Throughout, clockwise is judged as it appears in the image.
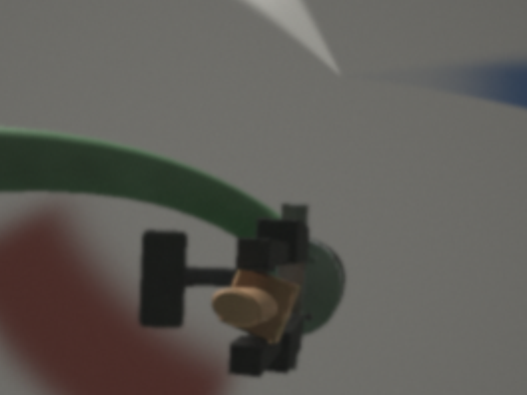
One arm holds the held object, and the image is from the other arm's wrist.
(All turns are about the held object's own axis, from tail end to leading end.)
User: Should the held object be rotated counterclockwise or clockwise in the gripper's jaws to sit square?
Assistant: counterclockwise
